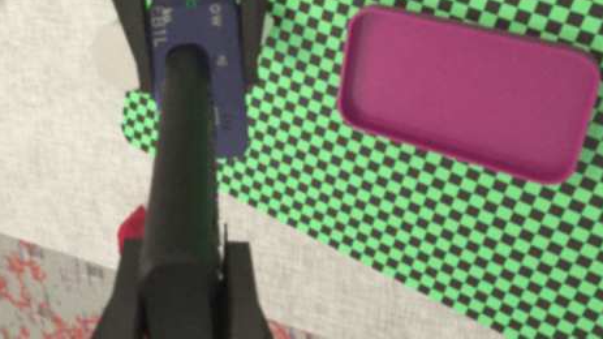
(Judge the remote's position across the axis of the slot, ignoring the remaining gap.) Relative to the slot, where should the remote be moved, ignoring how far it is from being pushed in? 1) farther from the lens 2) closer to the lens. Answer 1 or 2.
1
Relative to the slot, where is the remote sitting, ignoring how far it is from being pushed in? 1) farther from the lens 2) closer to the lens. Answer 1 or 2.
2
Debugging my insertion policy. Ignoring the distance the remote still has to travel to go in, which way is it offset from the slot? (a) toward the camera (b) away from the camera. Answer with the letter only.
a
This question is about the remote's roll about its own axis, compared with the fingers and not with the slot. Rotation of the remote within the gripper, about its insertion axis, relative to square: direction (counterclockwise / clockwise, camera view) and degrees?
counterclockwise, 7.4°
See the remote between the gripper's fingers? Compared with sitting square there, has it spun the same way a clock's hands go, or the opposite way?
It has spun the opposite way to a clock's hands, by 7.4°.
